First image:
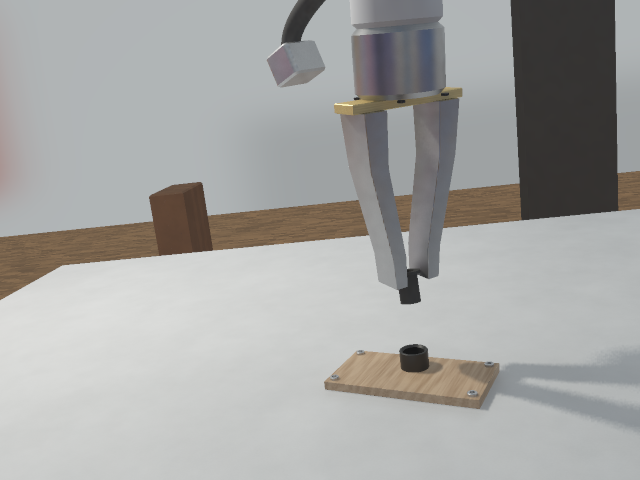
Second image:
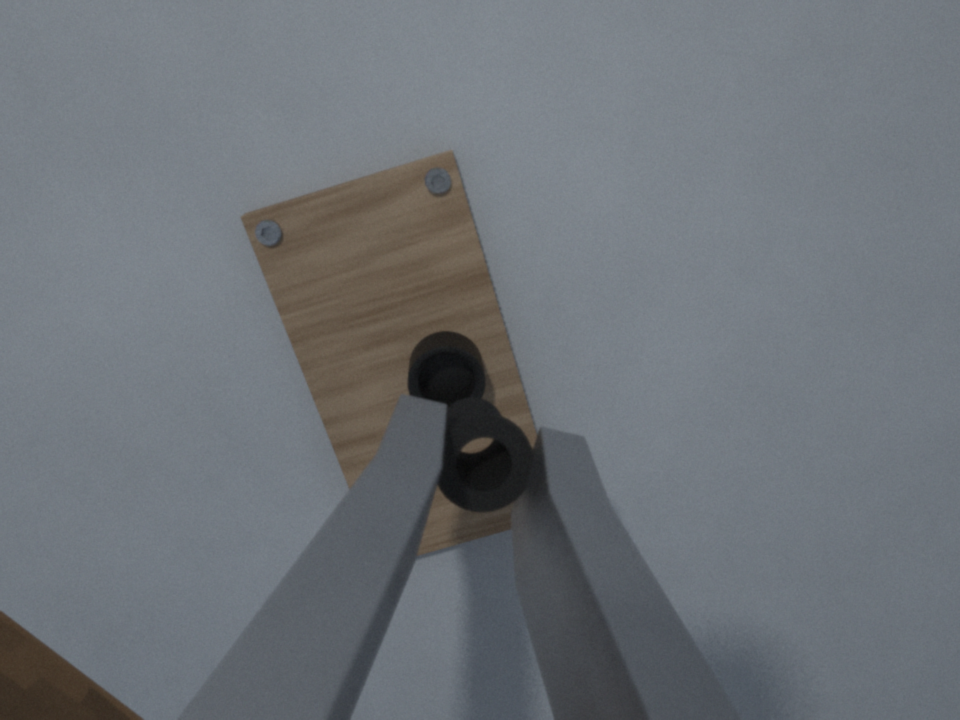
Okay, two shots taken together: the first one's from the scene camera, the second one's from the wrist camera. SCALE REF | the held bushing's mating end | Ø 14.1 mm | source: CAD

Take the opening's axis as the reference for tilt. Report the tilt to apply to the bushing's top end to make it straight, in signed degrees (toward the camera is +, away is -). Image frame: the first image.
+7.4°
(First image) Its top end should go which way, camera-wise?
Toward the camera.
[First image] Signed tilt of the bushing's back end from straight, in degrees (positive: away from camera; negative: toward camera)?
+7.4°
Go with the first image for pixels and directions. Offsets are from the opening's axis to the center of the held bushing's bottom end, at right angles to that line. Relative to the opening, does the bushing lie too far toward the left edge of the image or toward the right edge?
It lies too far toward the right edge.
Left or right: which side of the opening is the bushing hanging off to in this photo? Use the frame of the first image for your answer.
right
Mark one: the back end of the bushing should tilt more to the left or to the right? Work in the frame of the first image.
right
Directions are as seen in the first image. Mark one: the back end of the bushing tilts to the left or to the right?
left
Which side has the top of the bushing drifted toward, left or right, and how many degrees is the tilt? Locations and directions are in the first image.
Left, 3.1°
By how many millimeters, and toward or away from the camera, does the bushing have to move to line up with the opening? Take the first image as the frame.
5.4 mm toward the camera.
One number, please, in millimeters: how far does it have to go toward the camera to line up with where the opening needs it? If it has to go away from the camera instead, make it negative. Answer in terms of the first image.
+5.4 mm
